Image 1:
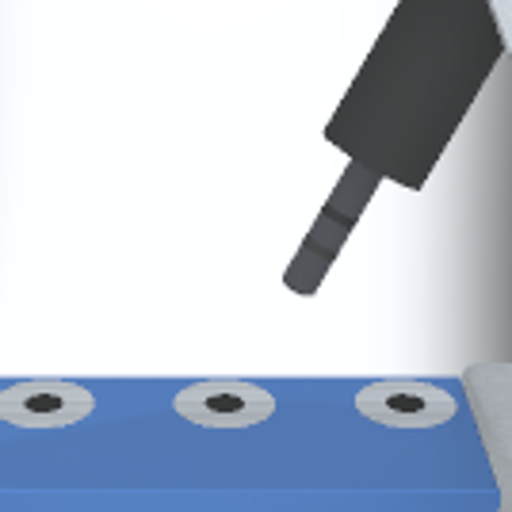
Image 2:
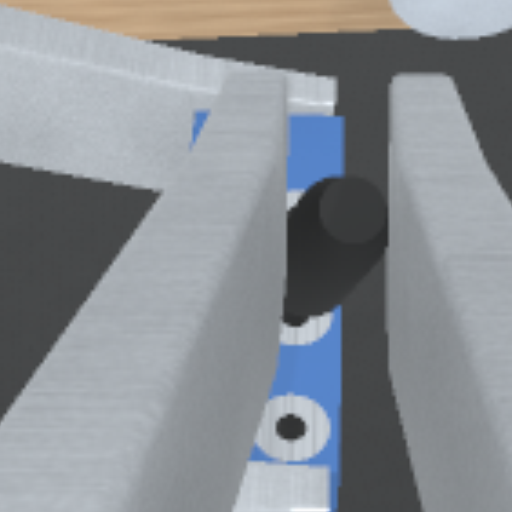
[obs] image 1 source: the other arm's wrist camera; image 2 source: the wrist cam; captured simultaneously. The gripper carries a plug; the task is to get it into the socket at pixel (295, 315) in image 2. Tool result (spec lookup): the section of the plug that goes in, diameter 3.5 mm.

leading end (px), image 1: (295, 289)
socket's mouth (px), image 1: (224, 403)
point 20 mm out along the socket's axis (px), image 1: (227, 208)
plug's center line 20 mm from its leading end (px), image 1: (404, 104)
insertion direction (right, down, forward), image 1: [0.00, 0.95, 0.32]
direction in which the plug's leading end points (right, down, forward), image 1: [-0.48, 0.86, 0.17]
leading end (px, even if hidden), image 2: (293, 294)
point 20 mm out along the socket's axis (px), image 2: (300, 211)
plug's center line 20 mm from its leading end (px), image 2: (315, 262)
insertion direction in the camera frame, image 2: [-0.06, 0.79, 0.61]
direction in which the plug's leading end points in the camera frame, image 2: [-0.16, 0.39, 0.91]
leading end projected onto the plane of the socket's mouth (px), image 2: (289, 355)
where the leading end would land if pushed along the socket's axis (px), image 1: (292, 406)
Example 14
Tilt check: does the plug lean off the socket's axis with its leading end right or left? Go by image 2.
left
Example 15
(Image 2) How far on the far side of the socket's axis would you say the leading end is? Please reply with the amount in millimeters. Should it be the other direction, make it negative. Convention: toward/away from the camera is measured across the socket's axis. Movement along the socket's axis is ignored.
-6.4
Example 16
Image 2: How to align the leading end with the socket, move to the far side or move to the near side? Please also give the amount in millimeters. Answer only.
6.4 mm to the far side
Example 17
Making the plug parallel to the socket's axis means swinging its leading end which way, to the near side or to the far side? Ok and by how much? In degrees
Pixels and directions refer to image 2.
29° to the near side
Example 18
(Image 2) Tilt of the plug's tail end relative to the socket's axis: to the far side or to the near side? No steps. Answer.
near side
